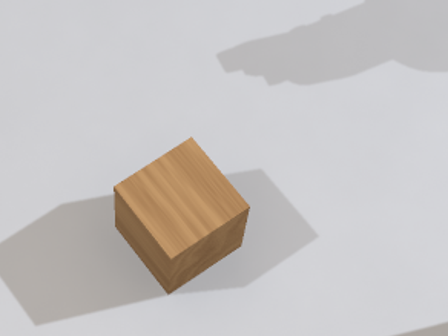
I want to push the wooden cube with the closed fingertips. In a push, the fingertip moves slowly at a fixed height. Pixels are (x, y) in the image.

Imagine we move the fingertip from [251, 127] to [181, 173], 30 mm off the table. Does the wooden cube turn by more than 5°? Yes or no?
Yes
